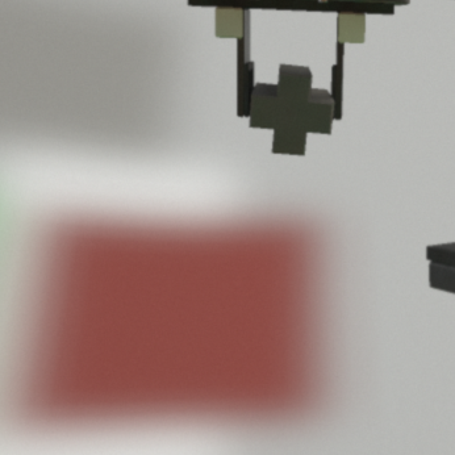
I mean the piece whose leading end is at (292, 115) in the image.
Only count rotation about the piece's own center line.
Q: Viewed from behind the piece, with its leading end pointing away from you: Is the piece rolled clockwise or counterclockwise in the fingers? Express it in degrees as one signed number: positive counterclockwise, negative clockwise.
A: 4
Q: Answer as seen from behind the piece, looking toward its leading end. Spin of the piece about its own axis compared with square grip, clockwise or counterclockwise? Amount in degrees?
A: Counterclockwise, 4°
